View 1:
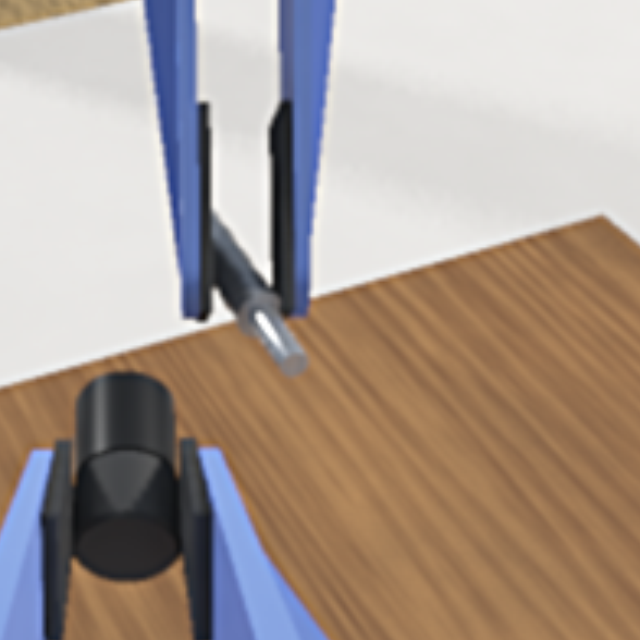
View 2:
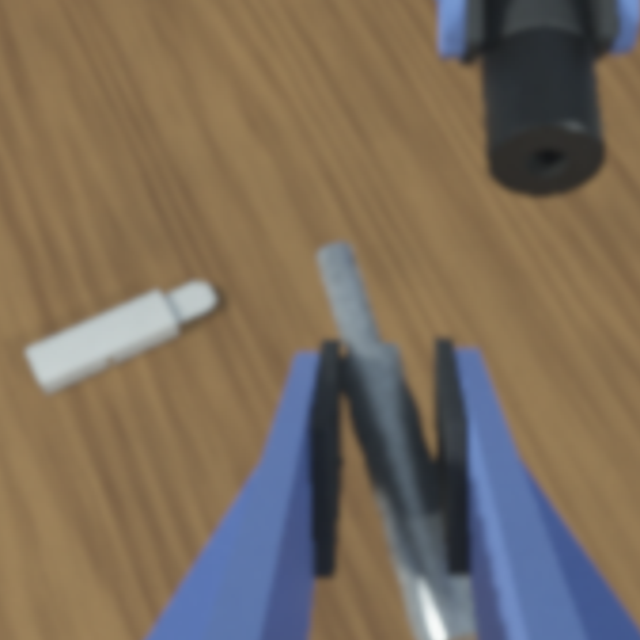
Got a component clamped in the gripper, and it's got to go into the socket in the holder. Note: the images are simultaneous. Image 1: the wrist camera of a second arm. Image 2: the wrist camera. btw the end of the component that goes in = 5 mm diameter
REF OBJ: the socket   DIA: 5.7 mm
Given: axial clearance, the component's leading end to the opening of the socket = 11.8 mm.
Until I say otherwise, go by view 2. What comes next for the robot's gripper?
Swing the component's tail end 15° left and 8° to the near side, pivoting on its tip. Move the component 28.2 mm right and 1.1 mm to the near side. Then slide it straight in.
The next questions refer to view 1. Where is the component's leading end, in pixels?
(294, 365)
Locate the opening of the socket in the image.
(124, 405)
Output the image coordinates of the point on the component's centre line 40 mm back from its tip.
(216, 250)
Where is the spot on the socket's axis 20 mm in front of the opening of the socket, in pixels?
(123, 324)
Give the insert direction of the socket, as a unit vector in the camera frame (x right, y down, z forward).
[-0.02, 0.71, -0.71]
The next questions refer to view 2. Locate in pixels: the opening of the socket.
(546, 163)
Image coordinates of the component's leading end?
(334, 252)
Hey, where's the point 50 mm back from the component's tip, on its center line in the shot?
(446, 616)
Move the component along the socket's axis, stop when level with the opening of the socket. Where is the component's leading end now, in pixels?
(334, 180)
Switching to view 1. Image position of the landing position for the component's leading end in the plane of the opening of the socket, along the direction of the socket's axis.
(302, 414)
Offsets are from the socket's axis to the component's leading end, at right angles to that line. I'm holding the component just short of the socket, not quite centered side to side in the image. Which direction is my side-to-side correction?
Leftward.
